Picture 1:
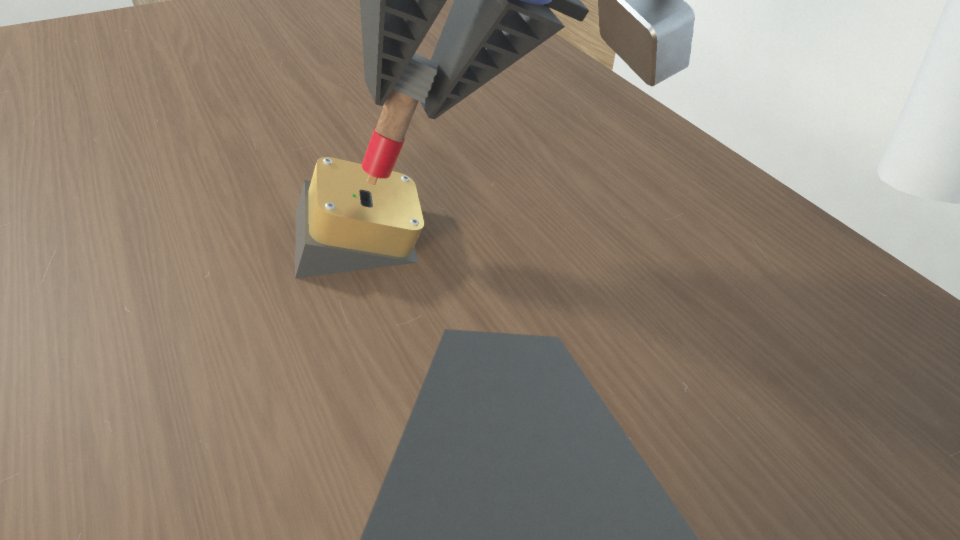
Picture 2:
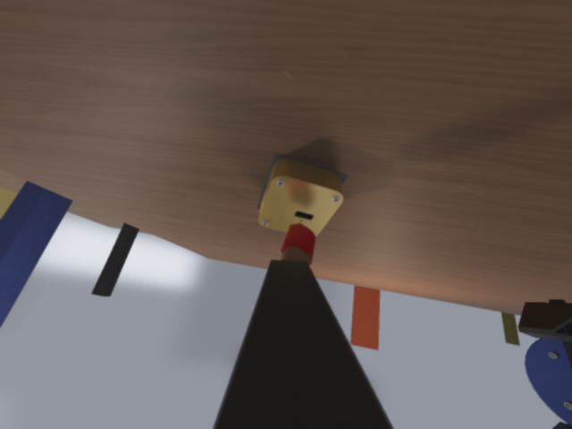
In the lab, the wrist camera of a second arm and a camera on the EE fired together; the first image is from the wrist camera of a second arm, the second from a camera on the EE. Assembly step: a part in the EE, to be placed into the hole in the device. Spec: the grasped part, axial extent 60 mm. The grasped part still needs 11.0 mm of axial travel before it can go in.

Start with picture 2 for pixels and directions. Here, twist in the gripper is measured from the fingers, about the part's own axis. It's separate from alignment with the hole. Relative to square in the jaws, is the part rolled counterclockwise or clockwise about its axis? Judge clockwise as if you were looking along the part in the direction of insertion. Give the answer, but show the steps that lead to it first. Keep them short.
Across its tip, its midline runs from (297, 223) to (310, 232)
Square in the fingers, that would run from (295, 226) to (311, 230)
So it's rolled about 30° clockwise
So: Clockwise
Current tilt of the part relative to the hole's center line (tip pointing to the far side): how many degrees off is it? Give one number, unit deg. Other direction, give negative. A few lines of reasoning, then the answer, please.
Tip at (303, 228)
20 mm back along its center line: (297, 251)
If it were straight, that would be at (303, 254)
The difference has a component of 2.6 px to the near side
At about 0.9 px/mm, that's 2.6 / 0.9 = 2.9 mm
Its rear end leans asin(2.9 / 20) = 8° that way, so its tip points to the far side
So: 8
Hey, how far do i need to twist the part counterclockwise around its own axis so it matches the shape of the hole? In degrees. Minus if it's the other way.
18
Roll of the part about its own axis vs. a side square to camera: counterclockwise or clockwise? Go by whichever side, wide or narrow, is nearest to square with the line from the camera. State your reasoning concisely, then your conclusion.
Across its tip, its midline runs from (297, 223) to (310, 232)
Square to the camera, that would run from (295, 226) to (311, 230)
So it's rolled about 29° clockwise
So: Clockwise
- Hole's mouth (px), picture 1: (366, 198)
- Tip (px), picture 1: (372, 180)
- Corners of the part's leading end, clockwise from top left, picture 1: (369, 174), (377, 178), (374, 185), (366, 182)
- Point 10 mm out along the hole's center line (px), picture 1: (372, 181)
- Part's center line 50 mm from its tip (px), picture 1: (410, 79)
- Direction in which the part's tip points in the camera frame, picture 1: [-0.41, 0.82, 0.40]
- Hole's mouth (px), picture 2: (304, 215)
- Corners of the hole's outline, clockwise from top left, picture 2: (297, 211), (313, 215), (311, 220), (294, 215)
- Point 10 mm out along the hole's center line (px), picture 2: (303, 226)
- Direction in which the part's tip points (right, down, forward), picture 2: [0.23, -0.63, 0.74]
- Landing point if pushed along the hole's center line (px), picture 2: (303, 215)
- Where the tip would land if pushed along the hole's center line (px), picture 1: (365, 198)
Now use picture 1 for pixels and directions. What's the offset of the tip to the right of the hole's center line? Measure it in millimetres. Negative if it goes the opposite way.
-0.2
